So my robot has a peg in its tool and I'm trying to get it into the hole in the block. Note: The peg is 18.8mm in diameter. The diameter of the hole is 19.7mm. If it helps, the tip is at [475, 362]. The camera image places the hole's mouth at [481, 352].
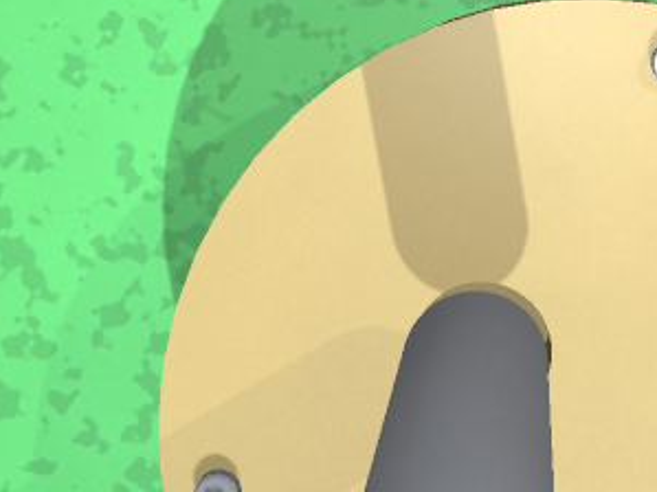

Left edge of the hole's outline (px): [412, 338]
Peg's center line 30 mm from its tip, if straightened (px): [455, 456]
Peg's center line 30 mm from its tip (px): [463, 469]
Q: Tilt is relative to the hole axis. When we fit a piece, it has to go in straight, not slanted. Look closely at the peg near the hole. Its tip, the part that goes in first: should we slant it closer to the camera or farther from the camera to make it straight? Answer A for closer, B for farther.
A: B
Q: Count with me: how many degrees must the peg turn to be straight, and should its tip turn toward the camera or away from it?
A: 2 degrees, away from the camera.
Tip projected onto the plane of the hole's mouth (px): [480, 335]
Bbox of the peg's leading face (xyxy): [402, 291, 547, 432]
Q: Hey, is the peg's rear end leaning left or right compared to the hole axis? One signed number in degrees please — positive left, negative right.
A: -2
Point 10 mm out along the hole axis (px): [476, 376]
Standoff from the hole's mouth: 11.4 mm
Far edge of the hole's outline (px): [467, 421]
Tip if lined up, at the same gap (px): [476, 380]
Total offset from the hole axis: 2.4 mm
